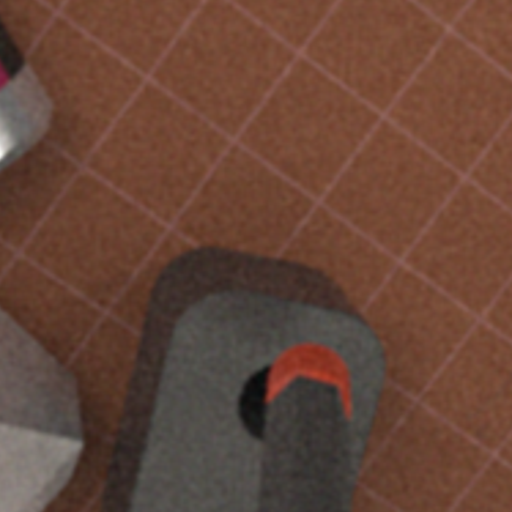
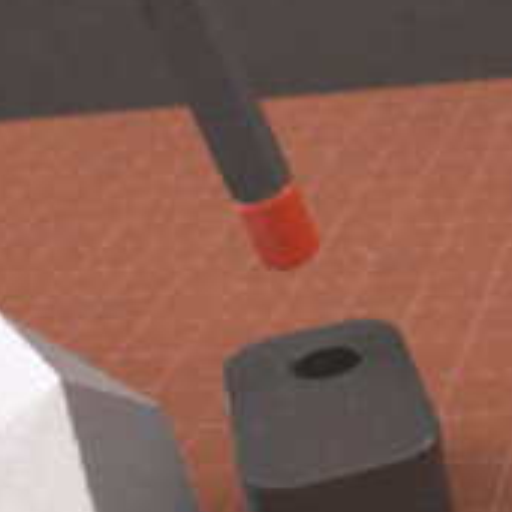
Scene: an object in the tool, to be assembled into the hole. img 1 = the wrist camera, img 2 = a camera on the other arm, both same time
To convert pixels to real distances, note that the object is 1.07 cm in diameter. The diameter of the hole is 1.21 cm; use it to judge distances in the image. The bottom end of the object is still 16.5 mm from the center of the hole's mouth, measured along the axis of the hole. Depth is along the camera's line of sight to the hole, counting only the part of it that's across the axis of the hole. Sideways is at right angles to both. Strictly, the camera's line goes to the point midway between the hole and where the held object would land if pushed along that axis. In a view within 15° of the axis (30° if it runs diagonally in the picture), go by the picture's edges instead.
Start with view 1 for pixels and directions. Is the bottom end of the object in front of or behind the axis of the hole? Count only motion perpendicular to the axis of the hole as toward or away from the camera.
in front

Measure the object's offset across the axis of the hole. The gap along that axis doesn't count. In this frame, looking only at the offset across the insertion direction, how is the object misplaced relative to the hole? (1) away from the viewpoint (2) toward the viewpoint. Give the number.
2

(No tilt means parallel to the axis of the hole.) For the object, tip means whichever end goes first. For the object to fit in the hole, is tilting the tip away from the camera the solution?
No

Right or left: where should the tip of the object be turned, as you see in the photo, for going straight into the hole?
left

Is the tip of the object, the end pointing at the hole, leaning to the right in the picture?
Yes
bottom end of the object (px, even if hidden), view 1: (309, 379)
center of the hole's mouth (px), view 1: (280, 404)
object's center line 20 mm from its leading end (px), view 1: (307, 429)
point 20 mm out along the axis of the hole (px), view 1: (306, 452)
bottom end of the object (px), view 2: (293, 256)
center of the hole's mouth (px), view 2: (326, 361)
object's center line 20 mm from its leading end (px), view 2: (247, 155)
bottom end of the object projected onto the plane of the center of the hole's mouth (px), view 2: (312, 341)
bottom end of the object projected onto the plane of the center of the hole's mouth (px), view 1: (287, 343)
